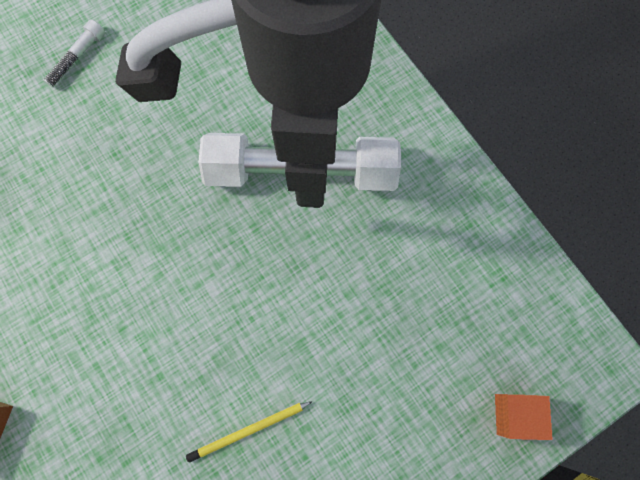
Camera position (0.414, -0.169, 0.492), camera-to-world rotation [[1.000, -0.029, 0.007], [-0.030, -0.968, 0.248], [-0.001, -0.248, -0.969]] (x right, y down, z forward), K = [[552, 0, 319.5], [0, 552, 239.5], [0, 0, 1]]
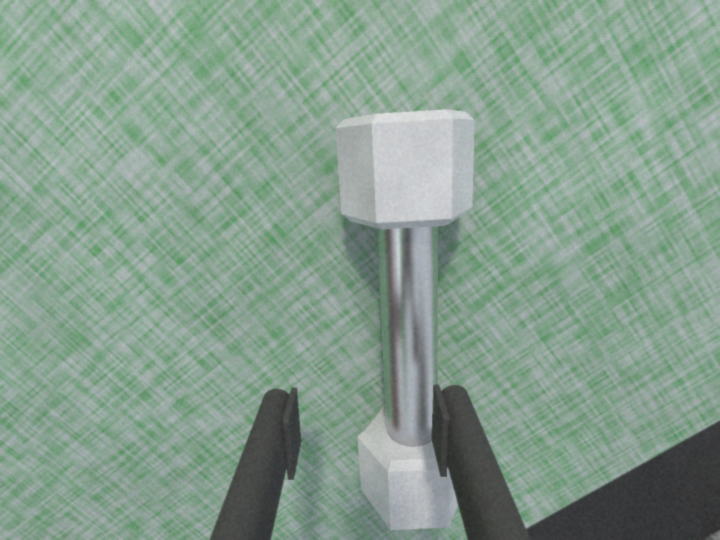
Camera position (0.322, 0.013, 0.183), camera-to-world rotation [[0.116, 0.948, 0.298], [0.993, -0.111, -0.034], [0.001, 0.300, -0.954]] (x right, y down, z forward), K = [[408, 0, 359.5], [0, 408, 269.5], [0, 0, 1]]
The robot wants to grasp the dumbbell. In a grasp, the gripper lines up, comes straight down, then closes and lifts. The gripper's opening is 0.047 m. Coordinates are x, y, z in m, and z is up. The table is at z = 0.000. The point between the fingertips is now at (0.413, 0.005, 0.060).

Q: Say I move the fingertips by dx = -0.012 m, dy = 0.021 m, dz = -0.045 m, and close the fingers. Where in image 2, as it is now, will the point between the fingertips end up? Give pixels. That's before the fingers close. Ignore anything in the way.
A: (408, 322)

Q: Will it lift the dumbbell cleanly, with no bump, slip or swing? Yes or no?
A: Yes

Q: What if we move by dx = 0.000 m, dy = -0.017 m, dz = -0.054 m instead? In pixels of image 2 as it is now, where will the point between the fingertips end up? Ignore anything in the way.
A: (328, 345)

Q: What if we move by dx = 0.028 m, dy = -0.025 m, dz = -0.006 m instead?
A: (311, 470)

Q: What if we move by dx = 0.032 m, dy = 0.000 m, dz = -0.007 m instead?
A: (374, 470)

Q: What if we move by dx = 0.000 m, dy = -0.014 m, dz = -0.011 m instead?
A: (329, 398)

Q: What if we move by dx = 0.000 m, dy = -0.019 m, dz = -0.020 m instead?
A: (318, 388)

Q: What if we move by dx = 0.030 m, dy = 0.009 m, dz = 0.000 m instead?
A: (399, 477)
